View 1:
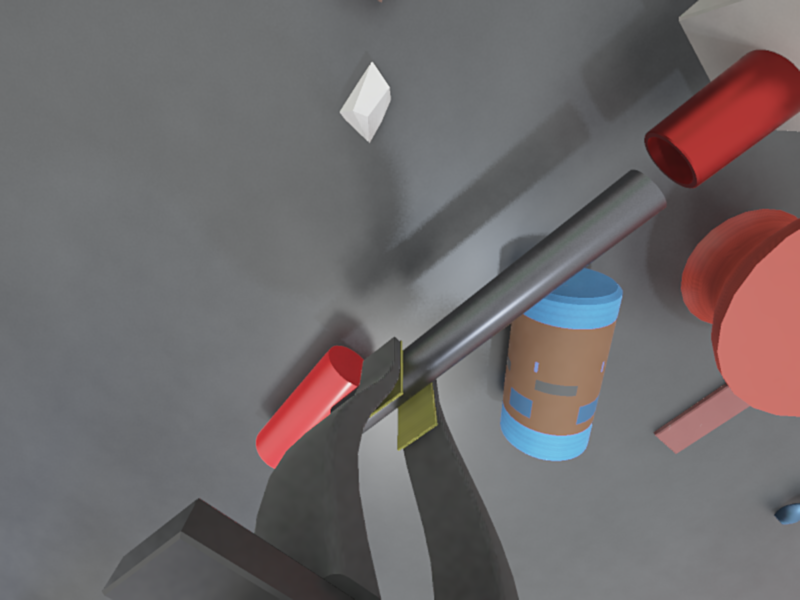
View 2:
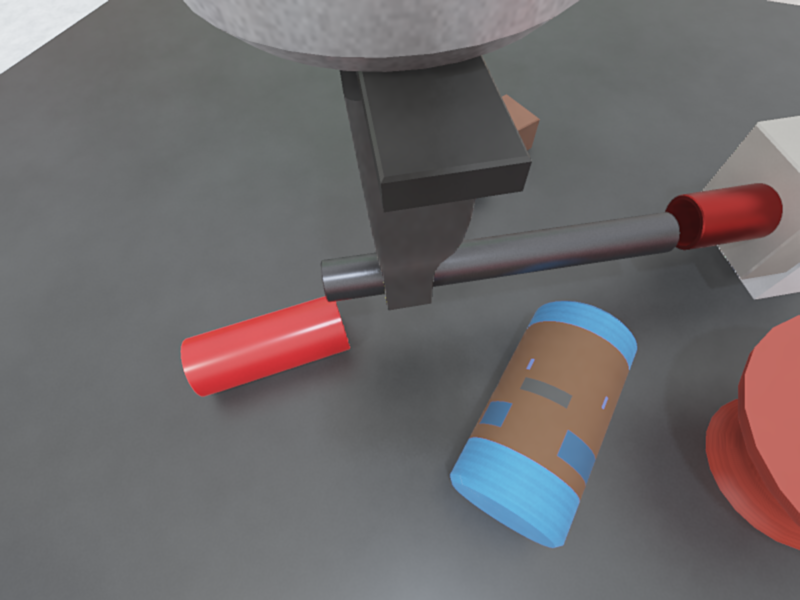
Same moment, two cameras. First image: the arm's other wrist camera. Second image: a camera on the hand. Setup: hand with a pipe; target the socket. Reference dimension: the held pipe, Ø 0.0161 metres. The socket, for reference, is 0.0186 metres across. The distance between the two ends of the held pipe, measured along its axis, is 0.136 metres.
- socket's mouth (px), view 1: (669,161)
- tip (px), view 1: (647,189)
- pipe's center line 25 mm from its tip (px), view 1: (580,240)
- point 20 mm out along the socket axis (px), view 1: (612,204)
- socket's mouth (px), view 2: (682,222)
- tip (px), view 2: (664,232)
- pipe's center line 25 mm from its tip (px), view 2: (604,241)
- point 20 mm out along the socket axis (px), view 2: (634,230)
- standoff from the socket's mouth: 9.2 mm
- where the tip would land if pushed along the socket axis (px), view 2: (685,229)
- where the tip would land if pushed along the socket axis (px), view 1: (673,168)
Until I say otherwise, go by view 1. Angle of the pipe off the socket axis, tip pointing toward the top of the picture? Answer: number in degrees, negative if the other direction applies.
1
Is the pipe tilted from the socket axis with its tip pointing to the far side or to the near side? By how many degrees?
1 deg to the far side
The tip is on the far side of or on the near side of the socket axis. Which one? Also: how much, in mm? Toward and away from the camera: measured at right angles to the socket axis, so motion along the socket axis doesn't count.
1.6 mm to the far side
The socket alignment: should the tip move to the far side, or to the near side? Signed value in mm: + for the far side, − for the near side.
-1.6
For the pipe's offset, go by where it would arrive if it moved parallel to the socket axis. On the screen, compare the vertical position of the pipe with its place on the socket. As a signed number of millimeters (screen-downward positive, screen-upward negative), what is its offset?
+2.8 mm
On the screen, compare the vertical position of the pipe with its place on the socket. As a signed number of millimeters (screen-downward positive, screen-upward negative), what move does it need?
-2.8 mm
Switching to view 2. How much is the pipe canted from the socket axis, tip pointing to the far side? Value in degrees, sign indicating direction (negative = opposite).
1
